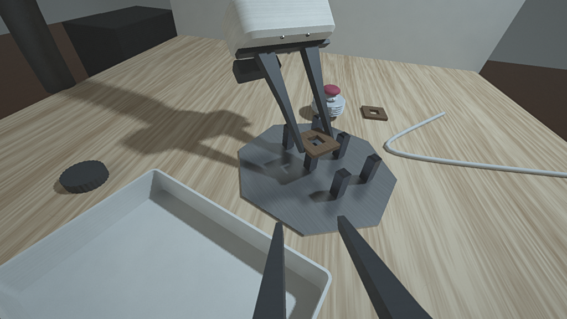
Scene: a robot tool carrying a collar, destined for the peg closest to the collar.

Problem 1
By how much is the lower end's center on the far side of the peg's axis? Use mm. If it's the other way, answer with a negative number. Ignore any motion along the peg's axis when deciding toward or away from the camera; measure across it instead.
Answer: 1.4
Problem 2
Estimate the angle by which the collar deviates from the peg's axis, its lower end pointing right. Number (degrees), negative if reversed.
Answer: 0
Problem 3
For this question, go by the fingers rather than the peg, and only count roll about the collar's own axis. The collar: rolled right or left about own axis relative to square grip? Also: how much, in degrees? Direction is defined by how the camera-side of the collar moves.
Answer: 0 degrees
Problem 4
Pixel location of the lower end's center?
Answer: (315, 143)
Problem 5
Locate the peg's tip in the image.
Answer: (314, 145)
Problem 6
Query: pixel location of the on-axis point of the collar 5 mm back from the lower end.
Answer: (316, 140)
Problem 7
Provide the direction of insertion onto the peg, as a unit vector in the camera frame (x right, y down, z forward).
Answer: [-0.07, 0.74, 0.66]
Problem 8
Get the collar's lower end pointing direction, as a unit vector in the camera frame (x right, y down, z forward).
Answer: [-0.07, 0.74, 0.66]
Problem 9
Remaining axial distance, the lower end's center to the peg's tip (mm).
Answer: 1.4 mm
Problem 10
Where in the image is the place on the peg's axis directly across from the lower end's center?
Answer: (314, 144)
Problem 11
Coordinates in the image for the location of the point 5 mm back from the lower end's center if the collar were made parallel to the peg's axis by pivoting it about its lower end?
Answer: (316, 140)
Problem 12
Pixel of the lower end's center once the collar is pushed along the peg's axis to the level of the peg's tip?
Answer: (315, 144)
